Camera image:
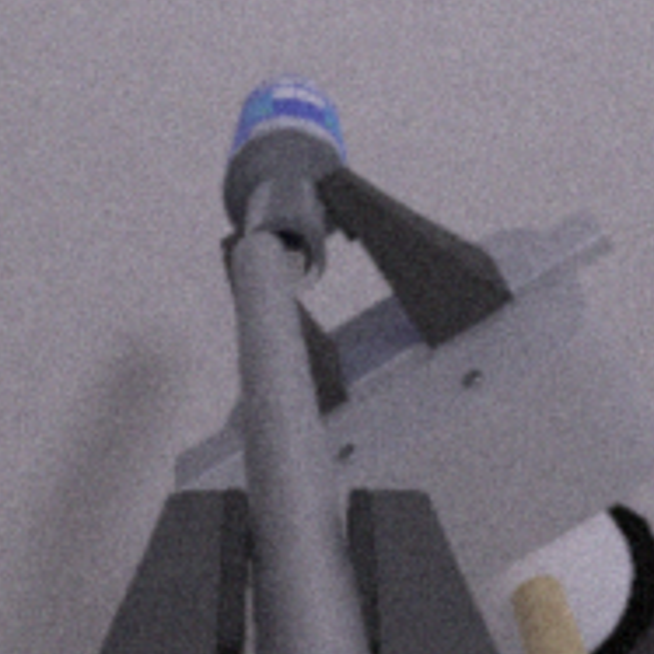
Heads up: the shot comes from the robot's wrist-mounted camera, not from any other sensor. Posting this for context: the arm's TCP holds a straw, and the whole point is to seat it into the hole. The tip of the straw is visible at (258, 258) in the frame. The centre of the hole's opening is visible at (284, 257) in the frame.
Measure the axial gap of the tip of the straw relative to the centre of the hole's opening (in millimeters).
8
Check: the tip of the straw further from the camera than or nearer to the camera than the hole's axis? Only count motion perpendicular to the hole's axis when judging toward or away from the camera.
Nearer
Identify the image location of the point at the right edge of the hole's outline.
(313, 259)
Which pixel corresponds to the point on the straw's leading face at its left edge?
(232, 257)
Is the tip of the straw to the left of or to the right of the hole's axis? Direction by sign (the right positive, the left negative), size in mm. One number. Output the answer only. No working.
-5
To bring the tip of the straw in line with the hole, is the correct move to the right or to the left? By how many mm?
5 mm right
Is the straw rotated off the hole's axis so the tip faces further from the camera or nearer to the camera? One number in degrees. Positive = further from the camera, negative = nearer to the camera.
0.8
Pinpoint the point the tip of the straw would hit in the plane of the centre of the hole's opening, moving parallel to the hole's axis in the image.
(260, 245)
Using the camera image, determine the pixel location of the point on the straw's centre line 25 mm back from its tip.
(265, 307)
